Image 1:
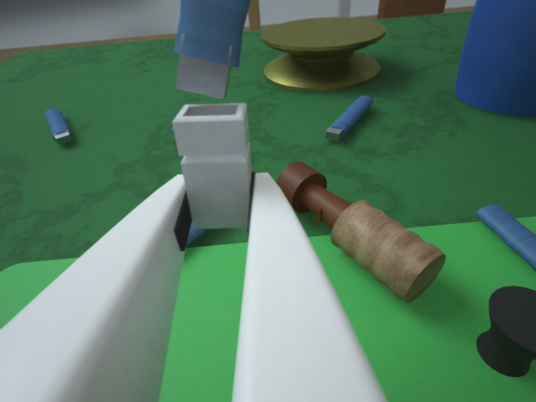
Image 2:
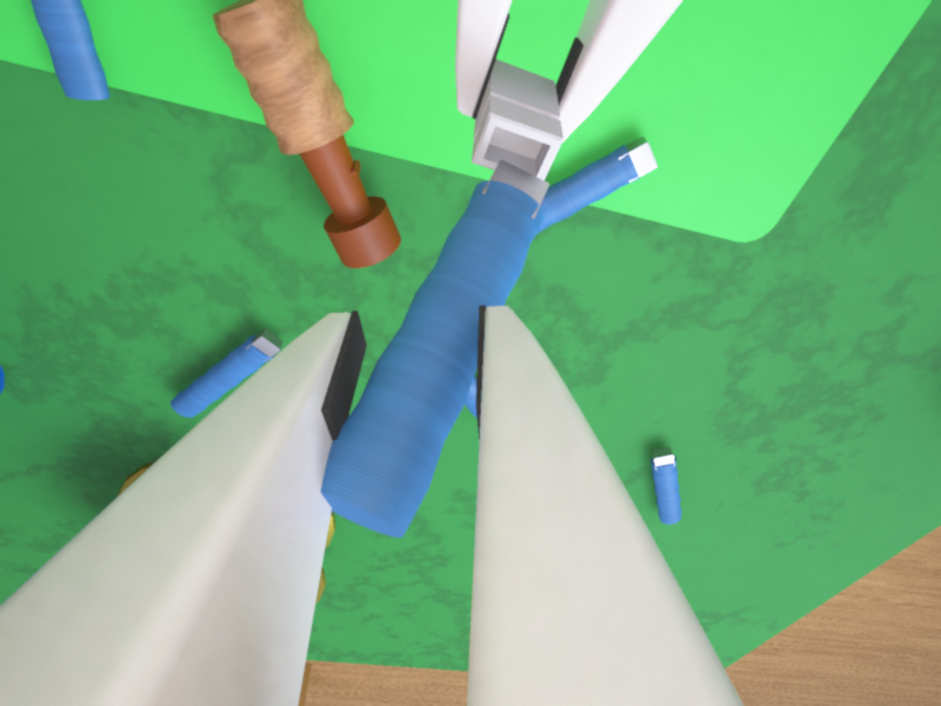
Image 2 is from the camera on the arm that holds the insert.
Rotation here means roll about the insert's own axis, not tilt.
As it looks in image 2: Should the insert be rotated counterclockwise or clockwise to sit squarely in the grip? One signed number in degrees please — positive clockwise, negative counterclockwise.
-21

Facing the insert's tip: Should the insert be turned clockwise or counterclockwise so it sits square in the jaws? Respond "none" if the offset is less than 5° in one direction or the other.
clockwise

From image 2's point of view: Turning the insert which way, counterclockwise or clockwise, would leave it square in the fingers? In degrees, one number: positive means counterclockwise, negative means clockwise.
21
